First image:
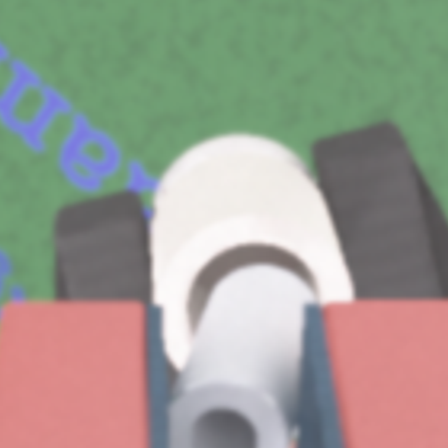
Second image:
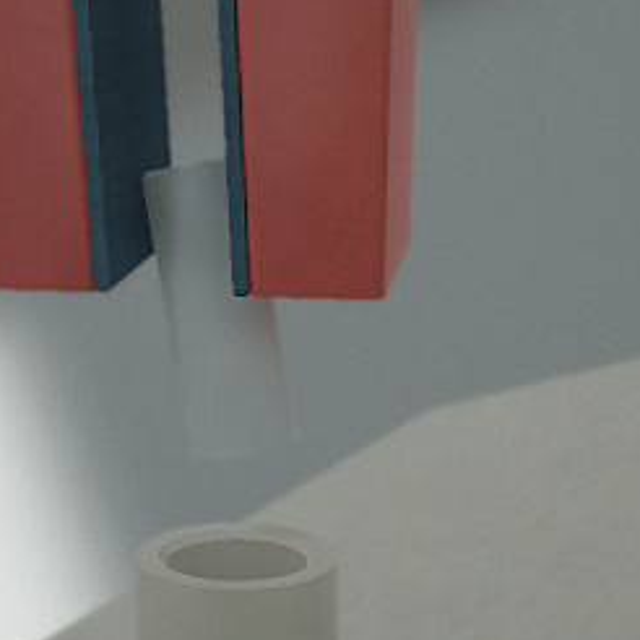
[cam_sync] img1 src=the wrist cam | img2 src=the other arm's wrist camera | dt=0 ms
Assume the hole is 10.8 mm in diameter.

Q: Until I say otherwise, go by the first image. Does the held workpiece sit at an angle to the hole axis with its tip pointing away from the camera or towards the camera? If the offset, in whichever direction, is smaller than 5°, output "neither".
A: neither

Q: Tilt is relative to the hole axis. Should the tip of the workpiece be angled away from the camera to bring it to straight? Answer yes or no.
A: no

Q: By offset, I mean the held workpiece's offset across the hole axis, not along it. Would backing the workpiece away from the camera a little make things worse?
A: No

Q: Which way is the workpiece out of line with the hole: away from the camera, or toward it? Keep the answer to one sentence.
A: It is out of line toward the camera.

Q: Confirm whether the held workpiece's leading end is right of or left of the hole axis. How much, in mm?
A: 0 mm

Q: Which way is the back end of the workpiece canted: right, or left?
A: It's canted left.

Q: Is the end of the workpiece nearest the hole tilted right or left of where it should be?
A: right
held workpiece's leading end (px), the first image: (263, 320)
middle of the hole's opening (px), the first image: (254, 309)
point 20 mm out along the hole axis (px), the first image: (273, 409)
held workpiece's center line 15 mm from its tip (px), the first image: (238, 396)
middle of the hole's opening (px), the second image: (237, 553)
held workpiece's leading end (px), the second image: (244, 445)
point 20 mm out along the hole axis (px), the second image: (237, 293)
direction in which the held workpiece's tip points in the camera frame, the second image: [0.18, 0.98, -0.03]
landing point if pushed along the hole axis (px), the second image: (244, 545)
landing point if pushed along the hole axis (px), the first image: (256, 285)
